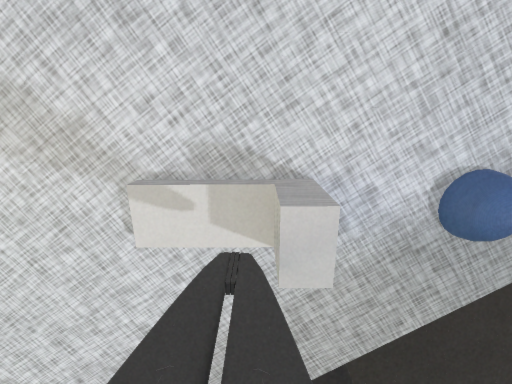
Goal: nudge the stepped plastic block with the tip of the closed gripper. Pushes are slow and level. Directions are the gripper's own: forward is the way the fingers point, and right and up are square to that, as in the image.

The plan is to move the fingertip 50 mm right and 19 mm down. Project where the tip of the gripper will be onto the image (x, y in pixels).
(323, 288)

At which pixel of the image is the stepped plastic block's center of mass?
(252, 219)

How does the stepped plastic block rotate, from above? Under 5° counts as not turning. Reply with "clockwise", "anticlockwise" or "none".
anticlockwise

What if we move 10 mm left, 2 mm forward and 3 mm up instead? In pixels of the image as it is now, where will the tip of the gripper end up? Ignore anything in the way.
(217, 248)
